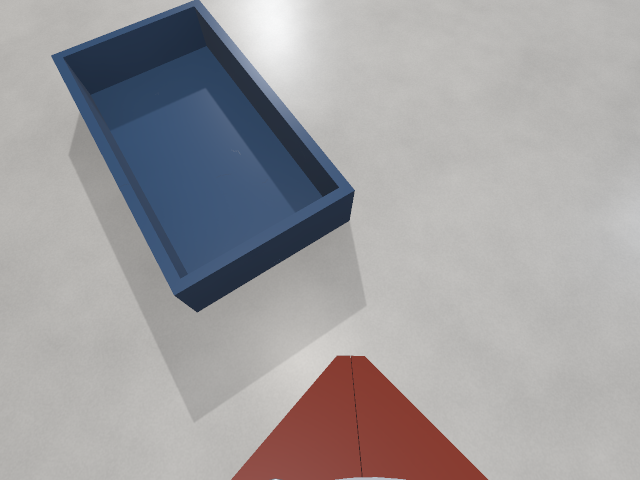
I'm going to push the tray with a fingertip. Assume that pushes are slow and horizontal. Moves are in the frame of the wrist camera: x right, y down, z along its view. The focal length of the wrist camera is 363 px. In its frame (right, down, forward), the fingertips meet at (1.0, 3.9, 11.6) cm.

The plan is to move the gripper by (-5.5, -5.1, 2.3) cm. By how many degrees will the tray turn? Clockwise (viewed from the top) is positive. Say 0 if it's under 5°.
10
